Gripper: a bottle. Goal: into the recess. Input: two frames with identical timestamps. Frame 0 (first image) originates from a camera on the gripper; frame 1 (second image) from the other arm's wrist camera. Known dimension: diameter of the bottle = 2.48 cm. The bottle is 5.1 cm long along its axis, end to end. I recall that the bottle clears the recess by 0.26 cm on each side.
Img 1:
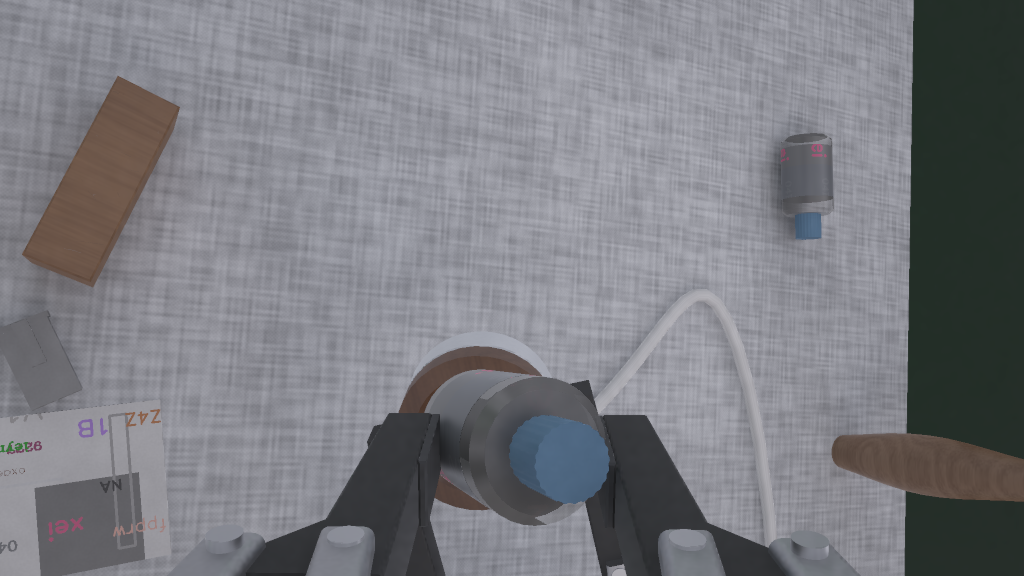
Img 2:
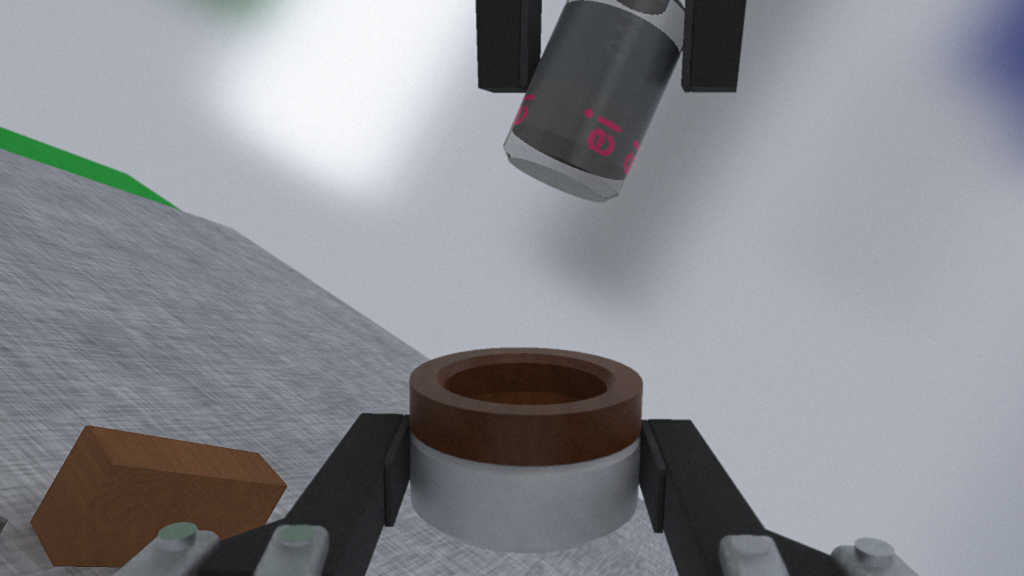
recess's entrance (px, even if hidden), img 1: (478, 434)
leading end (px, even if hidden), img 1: (476, 427)
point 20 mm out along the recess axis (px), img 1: (473, 468)
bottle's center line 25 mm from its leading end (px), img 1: (515, 442)
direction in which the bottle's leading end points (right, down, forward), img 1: [-0.33, 0.06, 0.94]
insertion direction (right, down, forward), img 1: [0.01, -0.22, 0.98]
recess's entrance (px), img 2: (525, 376)
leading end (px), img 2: (556, 180)
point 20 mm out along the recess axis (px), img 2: (527, 269)
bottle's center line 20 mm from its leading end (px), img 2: (597, 87)
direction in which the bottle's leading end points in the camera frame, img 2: [-0.40, 0.92, -0.01]
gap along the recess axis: 35 mm
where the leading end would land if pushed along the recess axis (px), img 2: (552, 354)
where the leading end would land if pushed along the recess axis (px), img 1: (483, 373)
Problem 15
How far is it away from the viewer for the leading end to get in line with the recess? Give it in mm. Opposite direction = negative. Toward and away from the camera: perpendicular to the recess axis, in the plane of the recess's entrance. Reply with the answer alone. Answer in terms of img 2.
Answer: -16
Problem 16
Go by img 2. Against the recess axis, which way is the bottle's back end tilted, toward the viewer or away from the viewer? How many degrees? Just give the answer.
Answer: 12 degrees away
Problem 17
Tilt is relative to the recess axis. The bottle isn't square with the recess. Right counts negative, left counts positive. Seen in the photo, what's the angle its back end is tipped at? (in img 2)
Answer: -23°
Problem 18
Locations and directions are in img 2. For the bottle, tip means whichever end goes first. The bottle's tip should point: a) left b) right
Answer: b
